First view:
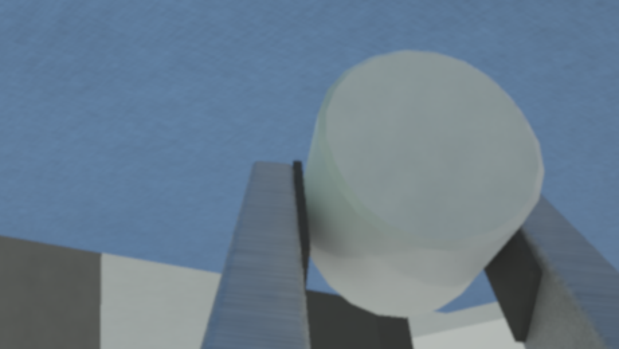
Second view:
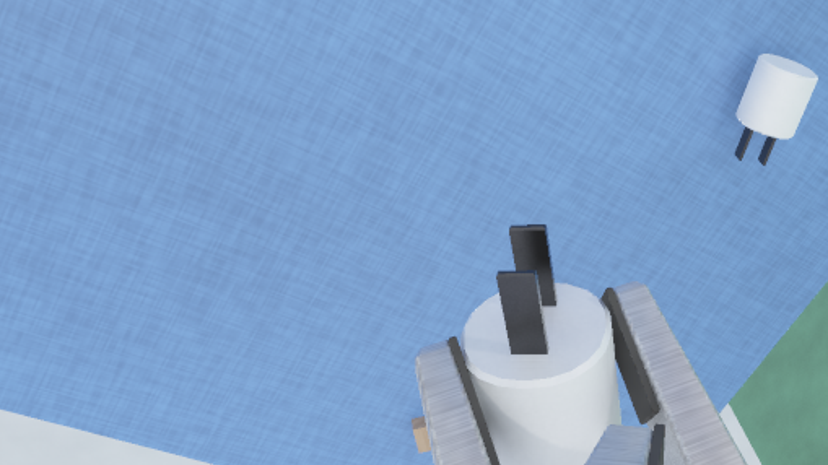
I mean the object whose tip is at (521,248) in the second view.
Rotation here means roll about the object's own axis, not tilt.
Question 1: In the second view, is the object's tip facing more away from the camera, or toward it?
Toward
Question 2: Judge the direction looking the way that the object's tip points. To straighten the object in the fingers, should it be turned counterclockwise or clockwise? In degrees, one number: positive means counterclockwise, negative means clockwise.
-27
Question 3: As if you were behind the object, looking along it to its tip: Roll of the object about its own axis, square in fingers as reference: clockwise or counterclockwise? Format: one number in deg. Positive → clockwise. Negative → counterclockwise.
-27
